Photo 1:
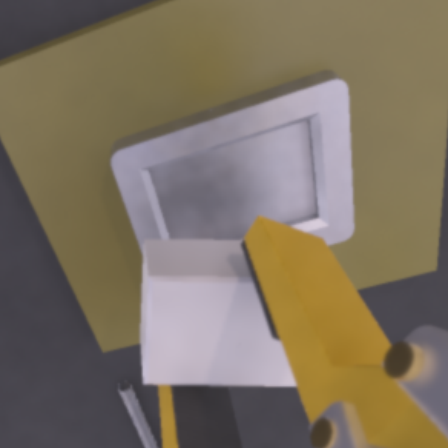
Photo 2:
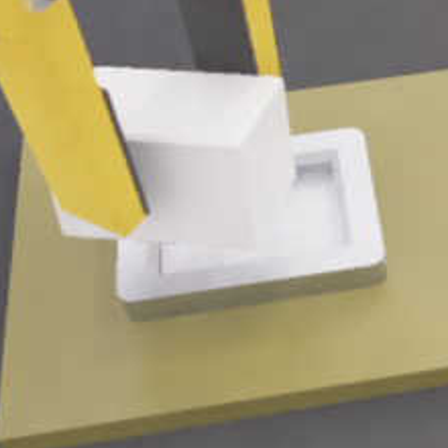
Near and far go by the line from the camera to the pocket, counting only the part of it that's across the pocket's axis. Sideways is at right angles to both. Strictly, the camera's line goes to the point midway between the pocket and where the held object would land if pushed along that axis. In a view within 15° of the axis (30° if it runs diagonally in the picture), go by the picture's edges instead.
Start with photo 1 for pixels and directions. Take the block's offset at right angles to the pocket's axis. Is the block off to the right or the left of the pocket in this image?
The left
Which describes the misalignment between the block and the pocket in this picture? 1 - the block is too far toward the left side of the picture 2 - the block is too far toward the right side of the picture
1
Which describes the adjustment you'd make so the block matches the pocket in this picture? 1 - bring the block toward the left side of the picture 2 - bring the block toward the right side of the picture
2
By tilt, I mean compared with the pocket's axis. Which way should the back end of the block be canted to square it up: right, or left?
It should be canted left.
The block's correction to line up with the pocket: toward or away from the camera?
Toward
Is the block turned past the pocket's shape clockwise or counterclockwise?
clockwise
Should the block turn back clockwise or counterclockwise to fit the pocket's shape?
counterclockwise
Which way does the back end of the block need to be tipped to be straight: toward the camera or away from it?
The back end needs to be tipped away from the camera.
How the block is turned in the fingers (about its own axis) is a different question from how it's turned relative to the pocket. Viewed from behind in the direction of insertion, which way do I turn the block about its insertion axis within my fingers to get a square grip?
Clockwise
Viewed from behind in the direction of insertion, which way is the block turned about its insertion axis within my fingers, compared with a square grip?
Anticlockwise
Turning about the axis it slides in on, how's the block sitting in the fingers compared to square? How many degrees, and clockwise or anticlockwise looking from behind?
21.4 degrees anticlockwise
